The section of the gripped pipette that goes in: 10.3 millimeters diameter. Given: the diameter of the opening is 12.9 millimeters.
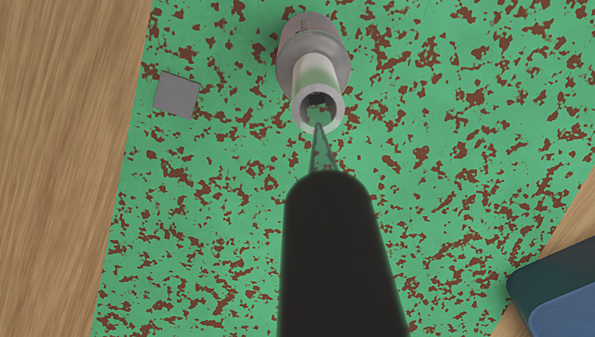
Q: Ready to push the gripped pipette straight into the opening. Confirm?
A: Yes. It's lined up and straight, so slide it straight in.
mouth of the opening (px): [318, 109]
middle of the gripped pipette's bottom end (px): [318, 125]
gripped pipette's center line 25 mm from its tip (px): [321, 156]
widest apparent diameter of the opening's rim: 38 px
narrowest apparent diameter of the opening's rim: 36 px
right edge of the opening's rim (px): [336, 107]
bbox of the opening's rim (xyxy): [299, 91, 336, 127]
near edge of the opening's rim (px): [315, 91]
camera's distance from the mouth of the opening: 16.9 cm
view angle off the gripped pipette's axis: 19 deg
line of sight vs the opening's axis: 17 deg
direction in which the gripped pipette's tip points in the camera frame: [0.00, -0.41, 0.91]
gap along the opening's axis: 16.5 mm
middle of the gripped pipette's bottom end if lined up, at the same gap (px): [320, 125]
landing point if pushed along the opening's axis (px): [316, 109]
